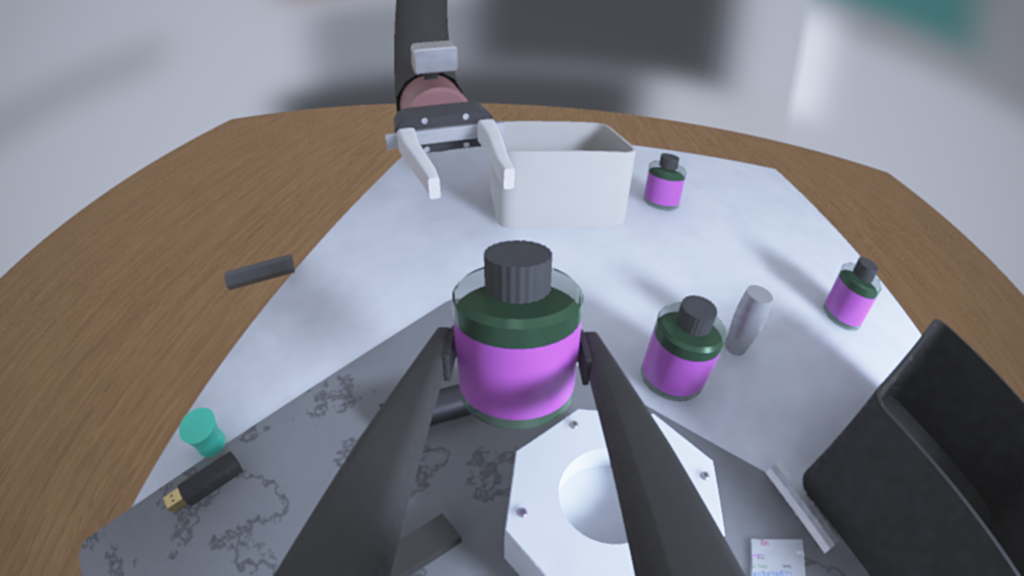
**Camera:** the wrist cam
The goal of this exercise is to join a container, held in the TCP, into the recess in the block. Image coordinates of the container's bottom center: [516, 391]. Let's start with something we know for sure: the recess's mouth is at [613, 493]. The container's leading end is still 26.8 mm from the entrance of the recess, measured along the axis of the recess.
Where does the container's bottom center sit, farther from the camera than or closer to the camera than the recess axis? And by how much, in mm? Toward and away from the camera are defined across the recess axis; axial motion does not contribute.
19.9 mm farther

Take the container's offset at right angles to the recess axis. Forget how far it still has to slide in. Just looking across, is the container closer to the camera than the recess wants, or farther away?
farther away

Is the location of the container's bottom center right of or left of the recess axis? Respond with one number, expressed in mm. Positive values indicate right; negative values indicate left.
-45.9

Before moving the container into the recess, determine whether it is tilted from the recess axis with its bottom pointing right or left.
right

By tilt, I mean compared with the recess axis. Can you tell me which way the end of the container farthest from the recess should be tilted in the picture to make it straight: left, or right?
Right

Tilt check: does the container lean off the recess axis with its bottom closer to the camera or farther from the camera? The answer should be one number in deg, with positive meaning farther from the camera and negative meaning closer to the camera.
-8

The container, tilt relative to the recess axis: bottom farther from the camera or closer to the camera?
closer

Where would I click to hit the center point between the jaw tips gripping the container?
[517, 339]

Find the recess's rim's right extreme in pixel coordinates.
[666, 502]

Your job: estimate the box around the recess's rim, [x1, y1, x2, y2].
[559, 448, 665, 544]

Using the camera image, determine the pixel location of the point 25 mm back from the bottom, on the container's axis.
[517, 338]

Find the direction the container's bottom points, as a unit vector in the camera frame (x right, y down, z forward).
[0.00, 0.88, 0.48]

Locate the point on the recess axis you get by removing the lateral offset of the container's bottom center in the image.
[630, 461]

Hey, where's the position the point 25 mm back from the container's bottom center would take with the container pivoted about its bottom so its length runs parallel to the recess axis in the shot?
[518, 345]

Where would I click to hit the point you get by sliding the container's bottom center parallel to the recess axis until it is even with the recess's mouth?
[514, 430]
